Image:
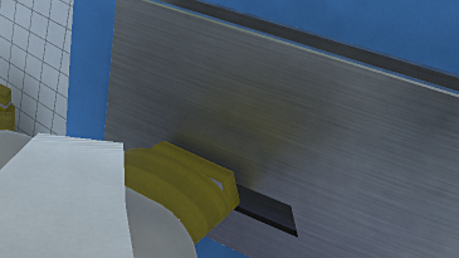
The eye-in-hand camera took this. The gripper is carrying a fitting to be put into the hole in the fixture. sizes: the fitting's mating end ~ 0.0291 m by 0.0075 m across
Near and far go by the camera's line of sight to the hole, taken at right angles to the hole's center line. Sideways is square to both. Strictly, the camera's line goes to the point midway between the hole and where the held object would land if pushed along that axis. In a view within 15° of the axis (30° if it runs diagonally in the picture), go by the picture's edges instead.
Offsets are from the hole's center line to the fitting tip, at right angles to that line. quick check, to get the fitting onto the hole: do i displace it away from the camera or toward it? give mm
toward the camera, 3.8 mm
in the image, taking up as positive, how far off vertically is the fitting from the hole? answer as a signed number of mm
+16.0 mm
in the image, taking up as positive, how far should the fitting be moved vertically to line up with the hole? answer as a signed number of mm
-16.0 mm
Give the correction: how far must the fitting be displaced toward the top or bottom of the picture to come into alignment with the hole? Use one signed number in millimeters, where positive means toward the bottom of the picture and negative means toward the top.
+16.0 mm
